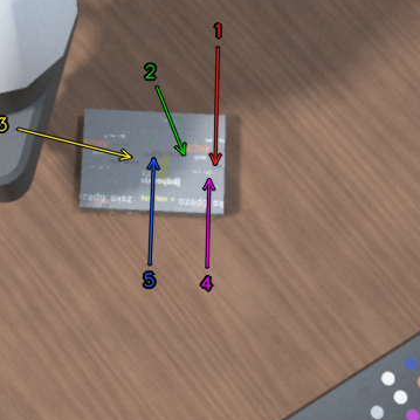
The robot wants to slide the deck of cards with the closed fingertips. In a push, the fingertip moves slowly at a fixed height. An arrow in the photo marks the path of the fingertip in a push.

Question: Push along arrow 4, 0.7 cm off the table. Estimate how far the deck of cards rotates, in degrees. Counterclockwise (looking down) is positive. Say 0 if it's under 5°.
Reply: 27
